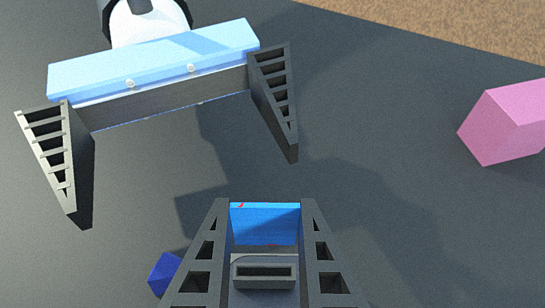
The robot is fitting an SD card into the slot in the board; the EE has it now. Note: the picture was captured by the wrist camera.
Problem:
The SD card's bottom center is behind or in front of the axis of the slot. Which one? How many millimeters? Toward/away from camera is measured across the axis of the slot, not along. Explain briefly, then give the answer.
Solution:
Bottom at (264, 242), slot at (264, 271)
Gap along the axis ≈ 32.0 mm
Pushed straight in, it lands at (264, 269)
Its miss has a component of 2.1 px away from the viewer
Scale that way ≈ 2.07 px/mm
Offset = 2.1 / 2.07 = 1.0 mm
Final answer: behind, 1.0 mm
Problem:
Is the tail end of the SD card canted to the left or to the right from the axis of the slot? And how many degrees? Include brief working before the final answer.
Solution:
Bottom at (264, 242)
30 mm back along its center line: (264, 207)
If it were straight, that would be at (265, 207)
The difference has a component of 0.2 px to the left
At about 2.94 px/mm, that's 0.2 / 2.94 = 0.1 mm
Its tail end leans asin(0.1 / 30) = 0° that way
Final answer: 0 degrees
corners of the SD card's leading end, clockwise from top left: (235, 240), (294, 240), (294, 245), (235, 245)
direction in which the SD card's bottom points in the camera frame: [0.00, 0.59, 0.81]
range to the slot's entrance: 17.8 cm
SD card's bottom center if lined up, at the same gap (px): (264, 245)
